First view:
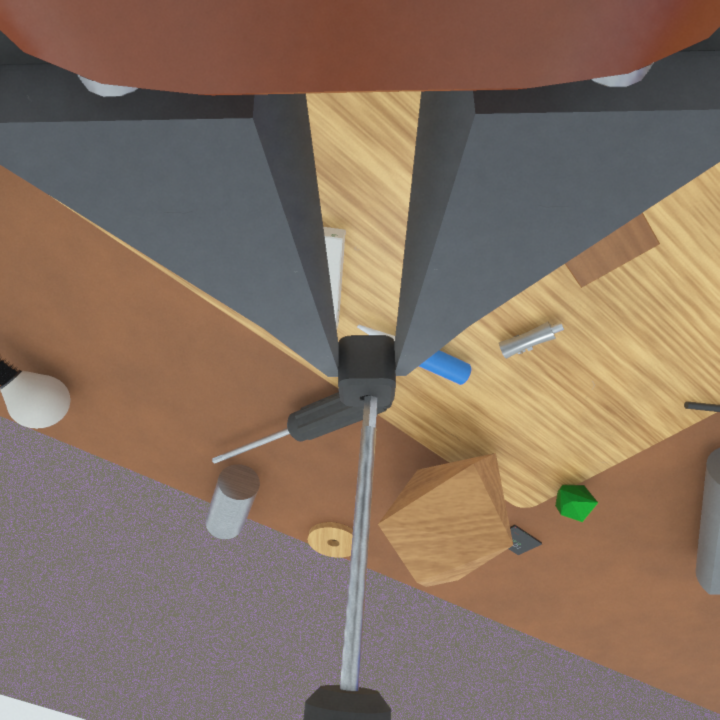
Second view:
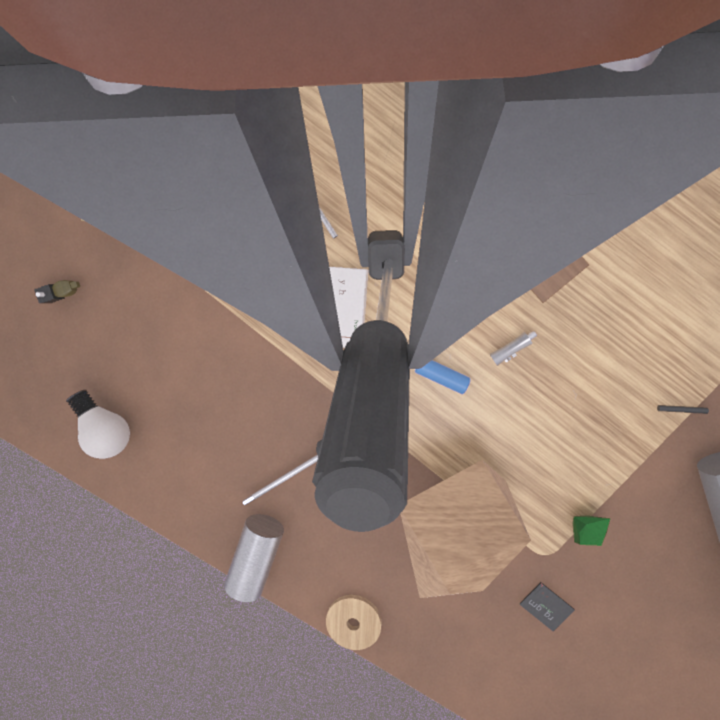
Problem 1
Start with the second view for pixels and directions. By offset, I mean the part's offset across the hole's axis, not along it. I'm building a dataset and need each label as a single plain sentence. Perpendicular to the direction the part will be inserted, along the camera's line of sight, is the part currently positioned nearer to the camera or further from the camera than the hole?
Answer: It is positioned nearer to the camera.
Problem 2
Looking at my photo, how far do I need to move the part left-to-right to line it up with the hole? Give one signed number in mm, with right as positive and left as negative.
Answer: -1.3 mm
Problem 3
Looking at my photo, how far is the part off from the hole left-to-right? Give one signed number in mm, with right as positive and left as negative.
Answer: +1.3 mm
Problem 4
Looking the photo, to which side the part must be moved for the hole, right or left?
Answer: Left
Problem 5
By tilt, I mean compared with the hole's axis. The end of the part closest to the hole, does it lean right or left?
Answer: It leans right.
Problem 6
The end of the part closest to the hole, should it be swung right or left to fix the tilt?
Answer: It should be swung left.
